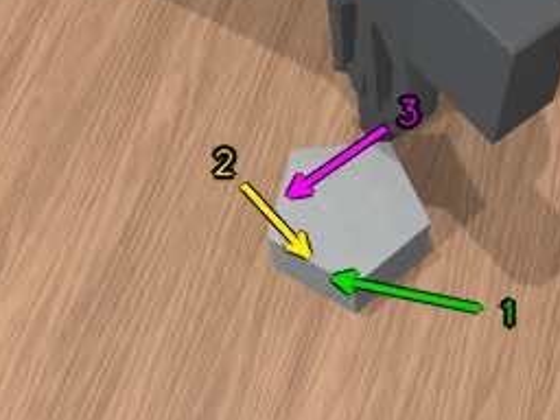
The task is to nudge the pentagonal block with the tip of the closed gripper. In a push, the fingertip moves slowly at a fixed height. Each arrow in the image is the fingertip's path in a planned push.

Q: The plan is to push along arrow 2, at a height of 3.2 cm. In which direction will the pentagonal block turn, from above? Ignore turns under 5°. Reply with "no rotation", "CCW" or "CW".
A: CCW
